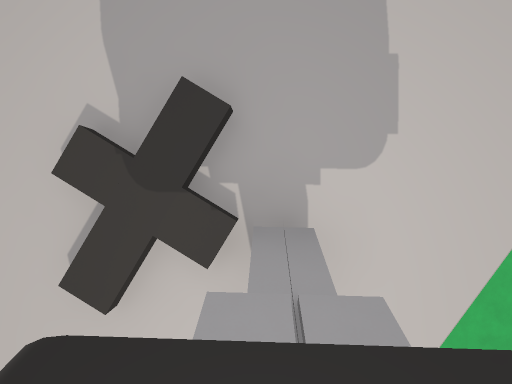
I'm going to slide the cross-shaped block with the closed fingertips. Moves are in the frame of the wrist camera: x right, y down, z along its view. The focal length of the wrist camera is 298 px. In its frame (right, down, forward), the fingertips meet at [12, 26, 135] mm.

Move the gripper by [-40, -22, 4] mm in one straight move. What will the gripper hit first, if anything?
The cross-shaped block

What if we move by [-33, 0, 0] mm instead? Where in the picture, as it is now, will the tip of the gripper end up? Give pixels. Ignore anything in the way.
[209, 248]
